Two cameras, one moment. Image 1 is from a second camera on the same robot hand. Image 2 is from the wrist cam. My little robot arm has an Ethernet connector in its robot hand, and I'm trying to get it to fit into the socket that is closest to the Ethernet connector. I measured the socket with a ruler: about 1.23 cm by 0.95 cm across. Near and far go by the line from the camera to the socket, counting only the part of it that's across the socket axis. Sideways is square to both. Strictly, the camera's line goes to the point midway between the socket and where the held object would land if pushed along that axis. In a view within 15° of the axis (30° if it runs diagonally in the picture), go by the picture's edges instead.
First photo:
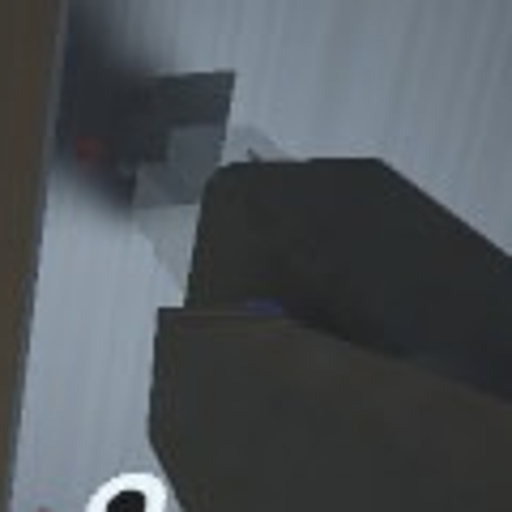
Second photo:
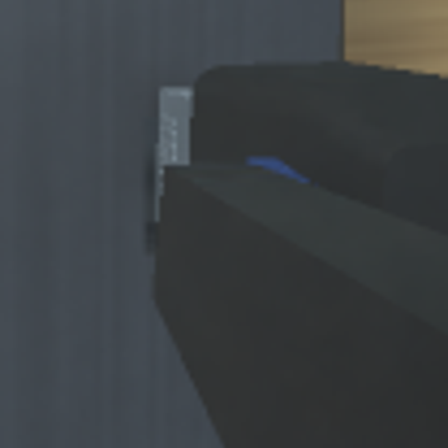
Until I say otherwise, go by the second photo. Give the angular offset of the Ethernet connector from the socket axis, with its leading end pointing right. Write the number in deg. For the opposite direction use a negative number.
-9

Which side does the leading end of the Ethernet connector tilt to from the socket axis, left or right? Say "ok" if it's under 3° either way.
Left

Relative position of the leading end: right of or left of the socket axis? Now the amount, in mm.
0 mm

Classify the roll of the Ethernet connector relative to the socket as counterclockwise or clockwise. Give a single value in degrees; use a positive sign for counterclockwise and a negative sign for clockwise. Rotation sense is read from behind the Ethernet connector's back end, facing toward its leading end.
0

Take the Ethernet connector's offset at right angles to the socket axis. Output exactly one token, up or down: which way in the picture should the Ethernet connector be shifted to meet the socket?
down
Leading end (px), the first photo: [199, 188]
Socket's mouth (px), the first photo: [185, 140]
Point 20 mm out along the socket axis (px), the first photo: [333, 240]
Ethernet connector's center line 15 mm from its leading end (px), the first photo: [277, 268]
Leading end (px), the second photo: [196, 155]
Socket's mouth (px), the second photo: [188, 187]
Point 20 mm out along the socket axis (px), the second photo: [251, 231]
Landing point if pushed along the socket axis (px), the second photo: [187, 150]
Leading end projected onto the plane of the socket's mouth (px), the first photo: [180, 175]

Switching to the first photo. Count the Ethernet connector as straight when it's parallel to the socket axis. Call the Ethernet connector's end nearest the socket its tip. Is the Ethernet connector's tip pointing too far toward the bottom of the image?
No
